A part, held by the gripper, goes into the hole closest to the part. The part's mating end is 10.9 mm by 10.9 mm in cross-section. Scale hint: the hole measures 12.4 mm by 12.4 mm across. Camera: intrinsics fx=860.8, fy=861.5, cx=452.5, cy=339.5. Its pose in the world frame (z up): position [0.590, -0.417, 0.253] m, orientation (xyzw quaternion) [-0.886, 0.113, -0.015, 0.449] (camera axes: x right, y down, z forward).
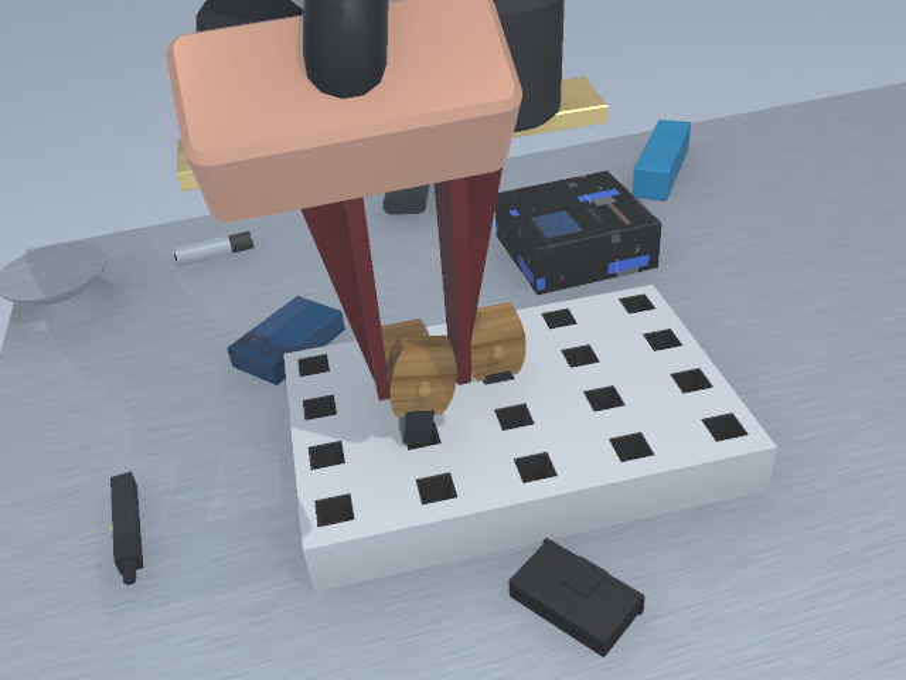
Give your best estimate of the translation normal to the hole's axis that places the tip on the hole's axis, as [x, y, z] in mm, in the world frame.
[2.9, -0.1, 0.0]

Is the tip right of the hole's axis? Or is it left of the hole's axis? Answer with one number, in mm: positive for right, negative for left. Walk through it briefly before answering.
Tip at (414,434), hole at (421,435)
Gap along the axis ≈ 1.2 mm
Pushed straight in, it lands at (414,436)
Its miss has a component of 7.3 px left
Scale that way ≈ 2.56 px/mm
Offset = 7.3 / 2.56 = 2.9 mm
Answer: -2.9

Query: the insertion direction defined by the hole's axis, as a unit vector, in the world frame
[0.00, 0.00, -1.00]

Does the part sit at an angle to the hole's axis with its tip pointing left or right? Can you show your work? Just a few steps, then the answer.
Tip at (414,434)
30 mm back along its center line: (421,373)
If it were straight, that would be at (405,374)
The difference has a component of 15.7 px right
At about 2.71 px/mm, that's 15.7 / 2.71 = 5.8 mm
Its back end leans asin(5.8 / 30) = 11° that way, so its tip points left
Answer: Left

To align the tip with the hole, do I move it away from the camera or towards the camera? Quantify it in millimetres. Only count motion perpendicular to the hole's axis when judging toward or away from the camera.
Away, 0.1 mm

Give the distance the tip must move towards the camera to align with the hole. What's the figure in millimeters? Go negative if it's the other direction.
-0.1

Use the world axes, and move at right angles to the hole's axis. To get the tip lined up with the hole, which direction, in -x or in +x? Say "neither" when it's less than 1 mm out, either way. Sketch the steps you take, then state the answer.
Move right ≈ 2.9 mm, along [1.00, -0.09, 0.00]
Move away from the camera ≈ 0.1 mm, along [0.09, 1.00, 0.00]
x: 2.9 × 1.0 + 0.1 × 0.09 = 2.9 mm
Answer: +x

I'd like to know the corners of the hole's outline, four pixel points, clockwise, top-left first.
(403,428), (433,422), (440,442), (408,449)

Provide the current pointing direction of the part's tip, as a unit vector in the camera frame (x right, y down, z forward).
[-0.12, 0.81, 0.57]
